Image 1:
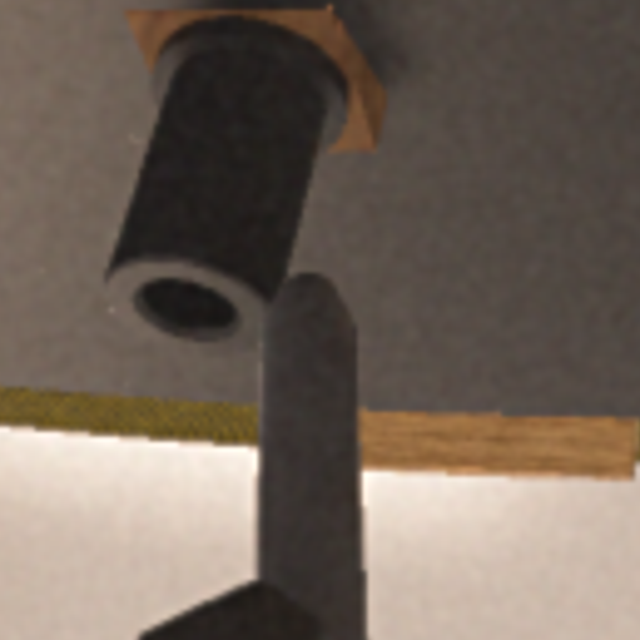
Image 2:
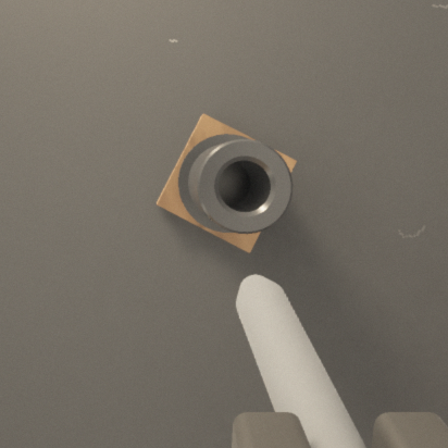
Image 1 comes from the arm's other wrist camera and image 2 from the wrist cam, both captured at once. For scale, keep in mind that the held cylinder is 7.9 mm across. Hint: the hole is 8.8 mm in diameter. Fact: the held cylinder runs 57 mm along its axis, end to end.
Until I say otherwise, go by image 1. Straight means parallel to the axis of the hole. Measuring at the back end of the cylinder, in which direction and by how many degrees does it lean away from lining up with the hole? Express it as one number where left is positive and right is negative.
-9°
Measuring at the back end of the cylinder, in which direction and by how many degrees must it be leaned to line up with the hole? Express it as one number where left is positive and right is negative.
+9°
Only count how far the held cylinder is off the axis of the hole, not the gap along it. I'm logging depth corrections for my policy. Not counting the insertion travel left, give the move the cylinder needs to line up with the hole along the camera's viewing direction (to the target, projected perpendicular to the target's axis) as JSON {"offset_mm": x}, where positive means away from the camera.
{"offset_mm": 13}
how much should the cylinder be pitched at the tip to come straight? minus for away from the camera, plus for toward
+17°
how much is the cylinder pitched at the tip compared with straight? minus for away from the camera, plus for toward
-17°
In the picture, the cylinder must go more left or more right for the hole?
More left
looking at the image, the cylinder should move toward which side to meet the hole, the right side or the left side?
the left side
